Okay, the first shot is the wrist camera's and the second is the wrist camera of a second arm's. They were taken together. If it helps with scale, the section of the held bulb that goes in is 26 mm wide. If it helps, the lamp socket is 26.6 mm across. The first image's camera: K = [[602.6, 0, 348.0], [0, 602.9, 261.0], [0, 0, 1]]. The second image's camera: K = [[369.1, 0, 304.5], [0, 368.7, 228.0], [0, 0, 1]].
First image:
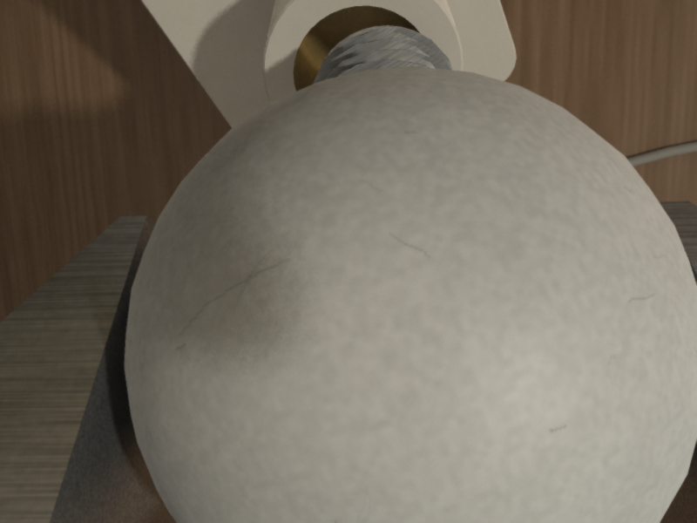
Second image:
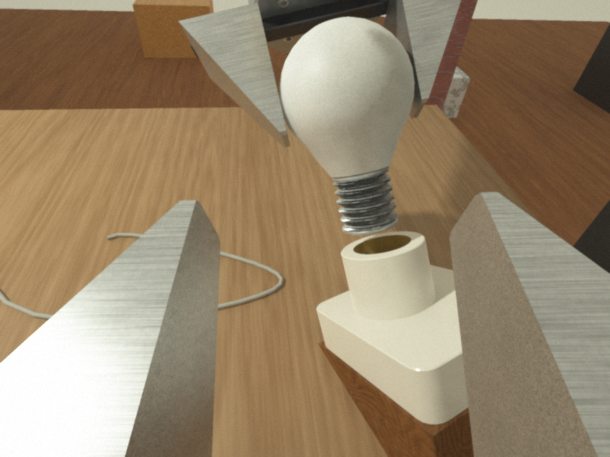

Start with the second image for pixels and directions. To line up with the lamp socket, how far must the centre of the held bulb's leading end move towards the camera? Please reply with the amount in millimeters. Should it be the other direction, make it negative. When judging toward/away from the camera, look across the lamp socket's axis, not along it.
-1
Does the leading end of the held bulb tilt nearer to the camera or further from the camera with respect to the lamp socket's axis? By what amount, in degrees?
further, 2°
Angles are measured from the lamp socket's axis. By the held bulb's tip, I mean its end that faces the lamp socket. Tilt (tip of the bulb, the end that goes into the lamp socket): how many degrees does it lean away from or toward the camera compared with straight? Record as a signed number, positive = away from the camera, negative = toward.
2°
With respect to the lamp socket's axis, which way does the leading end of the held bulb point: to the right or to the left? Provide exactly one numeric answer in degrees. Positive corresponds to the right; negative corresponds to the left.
-1
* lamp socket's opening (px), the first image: [362, 76]
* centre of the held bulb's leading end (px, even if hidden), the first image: [384, 94]
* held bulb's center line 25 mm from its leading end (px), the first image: [390, 170]
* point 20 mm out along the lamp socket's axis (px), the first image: [366, 130]
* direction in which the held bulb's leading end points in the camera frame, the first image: [0.01, -0.65, 0.76]
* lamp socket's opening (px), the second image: [381, 244]
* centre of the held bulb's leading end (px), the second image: [370, 226]
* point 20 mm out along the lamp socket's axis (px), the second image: [372, 202]
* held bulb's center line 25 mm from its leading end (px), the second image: [360, 172]
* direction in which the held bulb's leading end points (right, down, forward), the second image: [0.22, 0.95, 0.23]
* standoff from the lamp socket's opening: 9 mm
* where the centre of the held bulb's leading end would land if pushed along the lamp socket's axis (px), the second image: [374, 246]
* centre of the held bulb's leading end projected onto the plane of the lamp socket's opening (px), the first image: [381, 71]
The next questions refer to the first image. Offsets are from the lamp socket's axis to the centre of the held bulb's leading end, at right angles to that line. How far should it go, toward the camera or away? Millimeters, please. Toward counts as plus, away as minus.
-1 mm
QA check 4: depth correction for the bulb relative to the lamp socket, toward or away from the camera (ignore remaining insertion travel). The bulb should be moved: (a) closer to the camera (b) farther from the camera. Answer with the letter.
b
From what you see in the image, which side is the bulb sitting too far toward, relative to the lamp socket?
The right
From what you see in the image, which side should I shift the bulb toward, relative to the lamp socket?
The left
